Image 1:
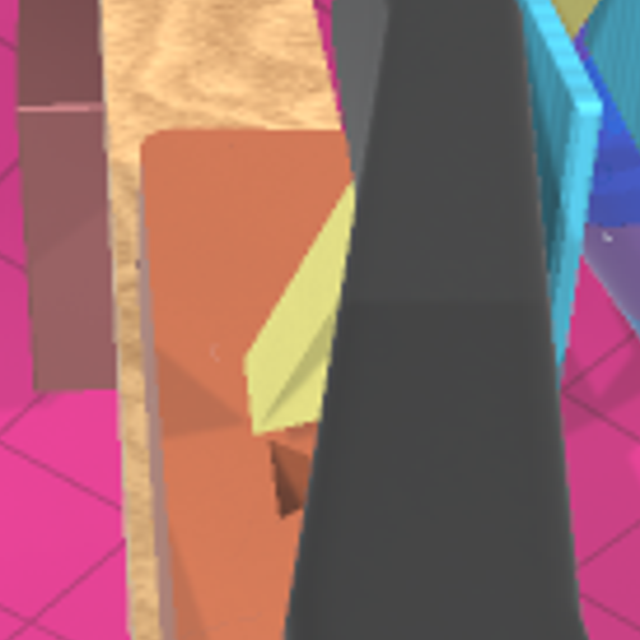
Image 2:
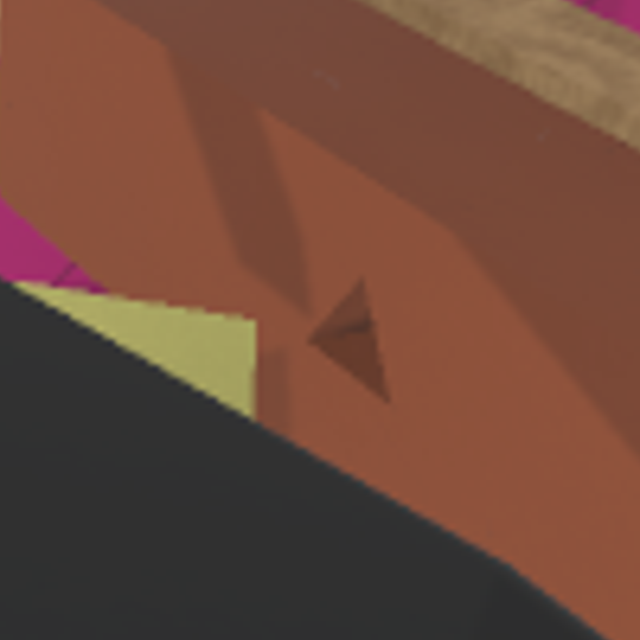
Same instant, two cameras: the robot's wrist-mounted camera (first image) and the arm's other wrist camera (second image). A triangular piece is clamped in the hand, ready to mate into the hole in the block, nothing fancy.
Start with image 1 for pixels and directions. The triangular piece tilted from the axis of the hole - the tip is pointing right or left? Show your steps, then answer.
Tip at [275, 403]
10 mm back along its center line: [323, 326]
If it were straight, that would be at [282, 318]
The difference has a component of 41.4 px right
At about 11.98 px/mm, that's 41.4 / 11.98 = 3.5 mm
Its tail end leans asin(3.5 / 10) = 20° that way, so its tip points left
=> left

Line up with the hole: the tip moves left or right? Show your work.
Tip at [275, 403], hole at [303, 478]
Gap along the axis ≈ 7.8 mm
Pushed straight in, it lands at [270, 465]
Its miss has a component of 34.6 px left
Scale that way ≈ 11.4 px/mm
Offset = 34.6 / 11.4 = 3.0 mm
=> right
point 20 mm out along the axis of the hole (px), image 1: [319, 311]
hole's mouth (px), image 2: [352, 340]
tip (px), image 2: [226, 381]
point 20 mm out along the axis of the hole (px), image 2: [70, 384]
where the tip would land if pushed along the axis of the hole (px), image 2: [334, 364]

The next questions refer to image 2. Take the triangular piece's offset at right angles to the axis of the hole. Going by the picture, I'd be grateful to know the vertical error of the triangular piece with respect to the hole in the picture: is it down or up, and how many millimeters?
Down, 1.4 mm

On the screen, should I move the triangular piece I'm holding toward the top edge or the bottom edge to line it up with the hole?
top
